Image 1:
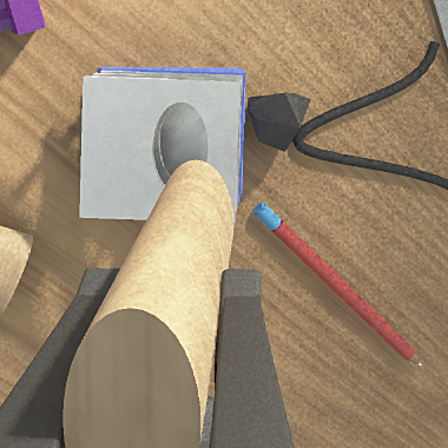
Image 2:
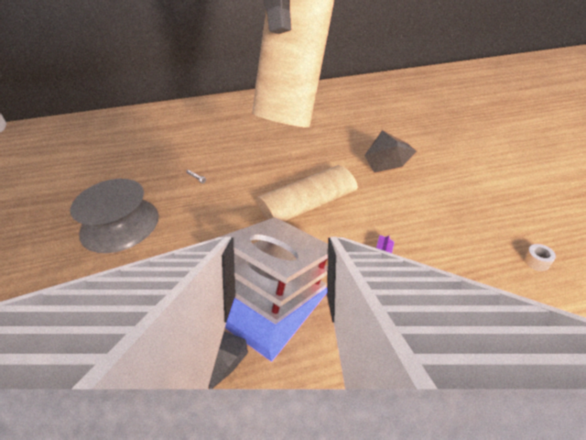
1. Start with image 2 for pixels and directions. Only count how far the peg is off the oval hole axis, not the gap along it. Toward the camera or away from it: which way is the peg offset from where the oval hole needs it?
Toward
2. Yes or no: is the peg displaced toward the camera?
Yes
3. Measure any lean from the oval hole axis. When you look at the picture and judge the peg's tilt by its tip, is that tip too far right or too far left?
The tip is too far right.
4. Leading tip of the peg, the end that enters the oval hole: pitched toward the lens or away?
Toward the lens
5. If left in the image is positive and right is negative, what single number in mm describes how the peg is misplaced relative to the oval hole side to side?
+12.3 mm
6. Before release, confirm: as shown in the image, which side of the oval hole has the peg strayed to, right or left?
Left
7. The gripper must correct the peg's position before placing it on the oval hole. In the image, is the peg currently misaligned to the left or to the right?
To the left
